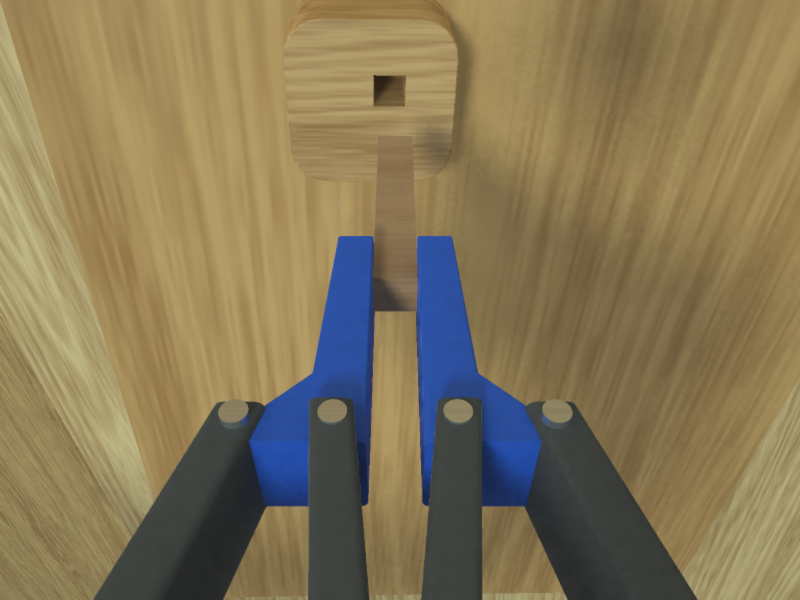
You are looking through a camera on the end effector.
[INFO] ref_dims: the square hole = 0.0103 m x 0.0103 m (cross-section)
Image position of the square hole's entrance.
[389, 91]
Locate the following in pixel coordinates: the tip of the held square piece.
[395, 150]
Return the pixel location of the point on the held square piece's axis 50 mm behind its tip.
[395, 268]
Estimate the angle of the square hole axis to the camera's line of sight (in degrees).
22 degrees
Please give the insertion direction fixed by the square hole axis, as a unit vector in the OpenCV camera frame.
[-0.04, -0.63, 0.78]
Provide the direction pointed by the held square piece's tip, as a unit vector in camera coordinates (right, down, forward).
[0.00, -0.67, 0.74]
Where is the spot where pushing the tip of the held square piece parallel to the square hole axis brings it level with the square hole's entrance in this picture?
[390, 91]
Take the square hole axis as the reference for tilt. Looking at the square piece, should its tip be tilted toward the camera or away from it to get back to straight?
away
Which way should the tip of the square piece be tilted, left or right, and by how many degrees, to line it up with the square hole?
Left, 2 degrees
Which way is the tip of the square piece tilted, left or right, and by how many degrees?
Right, 2 degrees
